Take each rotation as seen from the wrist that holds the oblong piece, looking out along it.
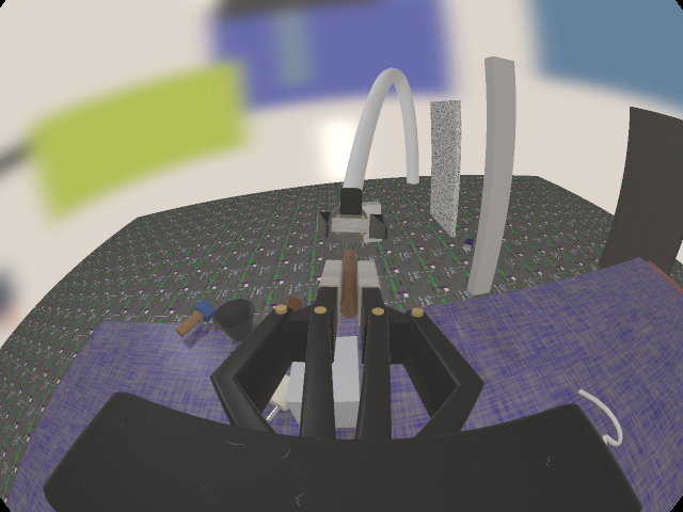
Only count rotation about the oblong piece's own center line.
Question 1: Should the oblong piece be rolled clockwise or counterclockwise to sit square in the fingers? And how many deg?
clockwise, 8.3°
